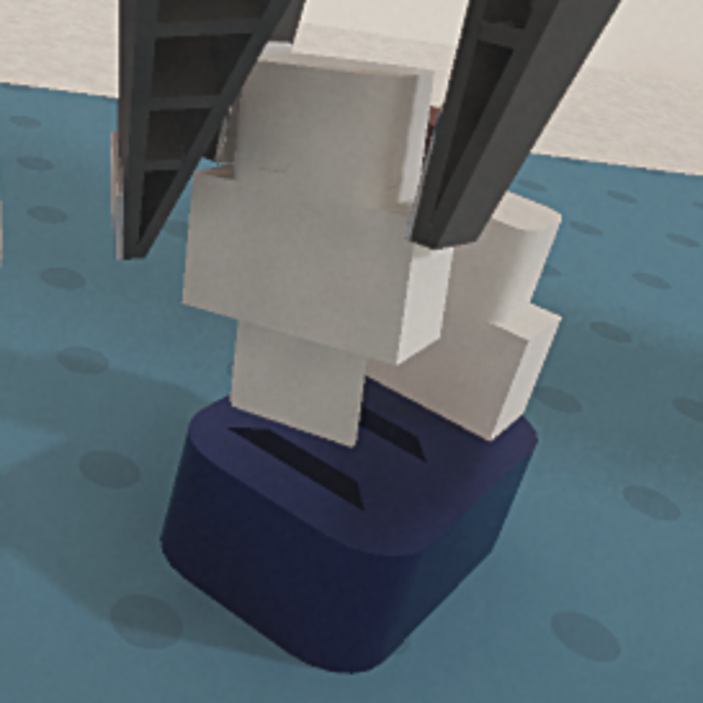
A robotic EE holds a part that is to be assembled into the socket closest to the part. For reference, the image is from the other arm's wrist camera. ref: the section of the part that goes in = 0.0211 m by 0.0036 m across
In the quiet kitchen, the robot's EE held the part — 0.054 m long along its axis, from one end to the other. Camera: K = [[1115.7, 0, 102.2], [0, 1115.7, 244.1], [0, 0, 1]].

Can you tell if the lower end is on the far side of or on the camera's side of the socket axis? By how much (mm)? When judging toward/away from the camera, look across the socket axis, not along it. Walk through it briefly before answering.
Lower end at (295, 422), socket at (302, 461)
Gap along the axis ≈ 9.5 mm
Pushed straight in, it lands at (280, 473)
Its miss has a component of 18.8 px towards the camera
Scale that way ≈ 3.47 px/mm
Offset = 18.8 / 3.47 = 5.4 mm
Final answer: 5.4 mm to the camera's side

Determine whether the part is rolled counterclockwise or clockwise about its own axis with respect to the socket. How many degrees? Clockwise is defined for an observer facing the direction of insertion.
3° counterclockwise

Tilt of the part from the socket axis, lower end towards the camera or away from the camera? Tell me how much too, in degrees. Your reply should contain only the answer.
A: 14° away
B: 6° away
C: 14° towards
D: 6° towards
D

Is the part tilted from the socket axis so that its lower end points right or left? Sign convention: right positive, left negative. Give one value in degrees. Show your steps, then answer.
Lower end at (295, 422)
50 mm back along its center line: (335, 92)
If it were straight, that would be at (390, 110)
The difference has a component of 59.2 px left
At about 7.47 px/mm, that's 59.2 / 7.47 = 7.9 mm
Its back end leans asin(7.9 / 50) = 9° that way, so its lower end points right
Final answer: 9
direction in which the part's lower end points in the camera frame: [-0.06, 0.96, 0.27]
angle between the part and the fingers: 8°
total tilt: 11°
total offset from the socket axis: 6.0 mm
